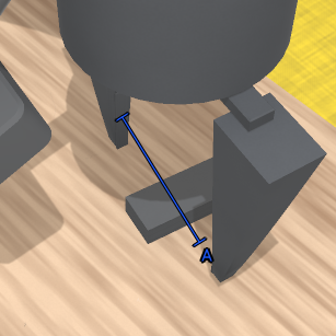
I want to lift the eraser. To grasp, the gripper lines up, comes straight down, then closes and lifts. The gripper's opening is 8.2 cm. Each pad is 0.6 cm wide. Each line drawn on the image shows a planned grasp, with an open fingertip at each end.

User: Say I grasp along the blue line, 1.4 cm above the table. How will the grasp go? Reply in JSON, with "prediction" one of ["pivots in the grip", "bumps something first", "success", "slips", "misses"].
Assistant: {"prediction": "misses"}
